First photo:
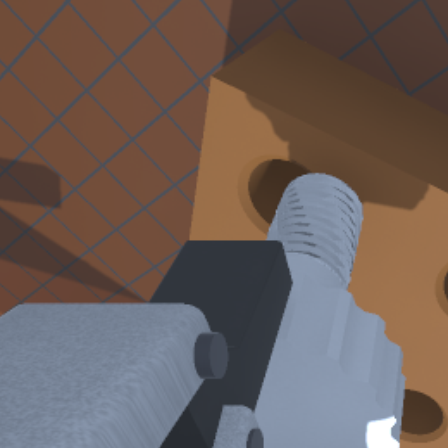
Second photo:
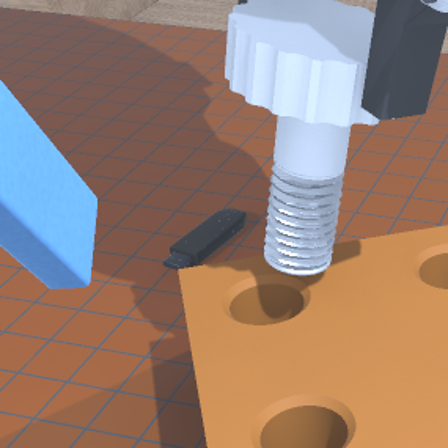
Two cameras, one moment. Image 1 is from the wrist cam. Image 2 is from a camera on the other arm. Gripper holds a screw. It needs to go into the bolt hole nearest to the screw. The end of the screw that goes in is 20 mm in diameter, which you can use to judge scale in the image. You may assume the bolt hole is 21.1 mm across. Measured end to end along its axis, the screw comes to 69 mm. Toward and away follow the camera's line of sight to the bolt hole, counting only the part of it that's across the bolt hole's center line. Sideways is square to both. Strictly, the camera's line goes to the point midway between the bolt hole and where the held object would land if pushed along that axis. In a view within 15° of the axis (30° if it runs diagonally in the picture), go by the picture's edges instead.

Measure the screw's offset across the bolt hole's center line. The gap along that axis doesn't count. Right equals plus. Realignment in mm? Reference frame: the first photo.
-8 mm
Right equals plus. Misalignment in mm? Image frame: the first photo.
8 mm
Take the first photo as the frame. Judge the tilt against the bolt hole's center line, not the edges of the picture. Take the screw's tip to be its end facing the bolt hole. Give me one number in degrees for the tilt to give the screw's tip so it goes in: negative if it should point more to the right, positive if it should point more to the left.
-11°
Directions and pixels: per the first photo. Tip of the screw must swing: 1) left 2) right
2
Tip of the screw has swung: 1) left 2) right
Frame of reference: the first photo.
1
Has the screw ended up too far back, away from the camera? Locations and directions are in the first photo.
No
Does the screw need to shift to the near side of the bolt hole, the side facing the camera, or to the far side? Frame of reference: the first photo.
far
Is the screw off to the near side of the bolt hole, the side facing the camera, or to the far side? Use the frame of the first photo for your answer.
near
